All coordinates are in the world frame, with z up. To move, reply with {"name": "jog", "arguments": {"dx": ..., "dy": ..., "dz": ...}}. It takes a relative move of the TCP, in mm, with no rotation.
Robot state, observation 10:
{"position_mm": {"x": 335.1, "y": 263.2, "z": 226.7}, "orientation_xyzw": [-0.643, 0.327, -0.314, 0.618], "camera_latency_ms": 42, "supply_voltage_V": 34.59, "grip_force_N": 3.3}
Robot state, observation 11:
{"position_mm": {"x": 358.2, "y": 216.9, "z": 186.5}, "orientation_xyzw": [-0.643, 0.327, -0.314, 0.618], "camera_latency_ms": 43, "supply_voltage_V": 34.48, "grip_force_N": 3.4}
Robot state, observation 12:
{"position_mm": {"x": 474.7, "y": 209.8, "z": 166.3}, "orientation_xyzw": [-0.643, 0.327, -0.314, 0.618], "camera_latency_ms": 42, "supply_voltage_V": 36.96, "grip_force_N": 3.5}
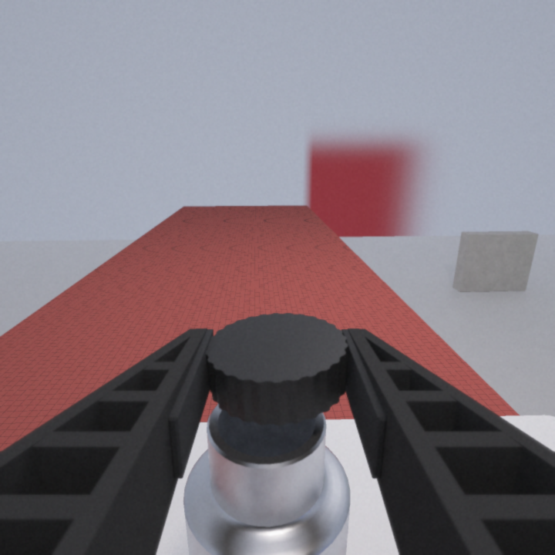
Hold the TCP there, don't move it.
{"name": "jog", "arguments": {"dx": 0.0, "dy": 0.0, "dz": 0.0}}
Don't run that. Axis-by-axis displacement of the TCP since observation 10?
{"x": 139.6, "y": -53.4, "z": -60.4}
